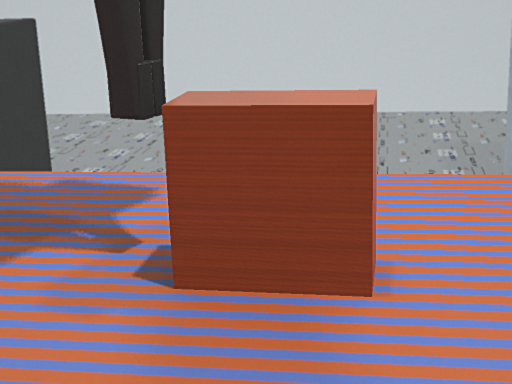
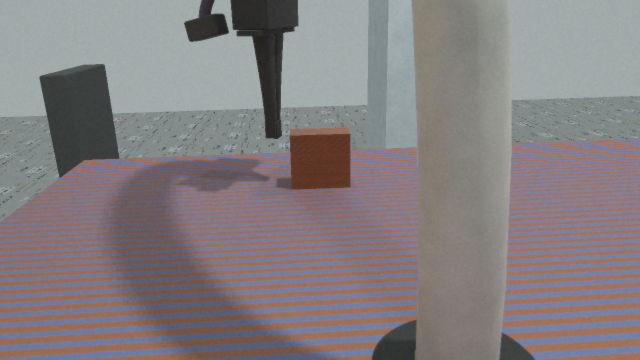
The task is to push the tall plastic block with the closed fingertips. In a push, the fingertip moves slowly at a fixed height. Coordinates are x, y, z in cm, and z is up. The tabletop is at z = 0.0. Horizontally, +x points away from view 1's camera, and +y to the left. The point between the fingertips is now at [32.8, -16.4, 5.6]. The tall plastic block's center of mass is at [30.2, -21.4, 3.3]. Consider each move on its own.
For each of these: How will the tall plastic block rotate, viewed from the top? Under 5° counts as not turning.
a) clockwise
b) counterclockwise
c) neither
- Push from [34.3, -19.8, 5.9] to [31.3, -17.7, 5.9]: b
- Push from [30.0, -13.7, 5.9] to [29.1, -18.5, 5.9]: b
